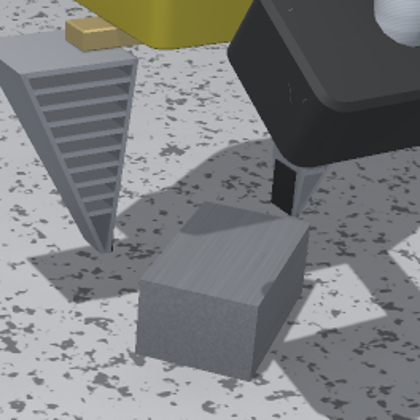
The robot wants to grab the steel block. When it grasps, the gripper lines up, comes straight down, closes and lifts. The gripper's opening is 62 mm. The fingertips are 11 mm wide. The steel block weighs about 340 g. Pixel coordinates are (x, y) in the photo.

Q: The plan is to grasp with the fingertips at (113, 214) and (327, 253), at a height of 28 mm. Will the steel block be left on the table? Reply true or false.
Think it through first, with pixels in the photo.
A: Way in: clear.
Between the pads: nothing. They close 4 mm short of it.
Answer: true
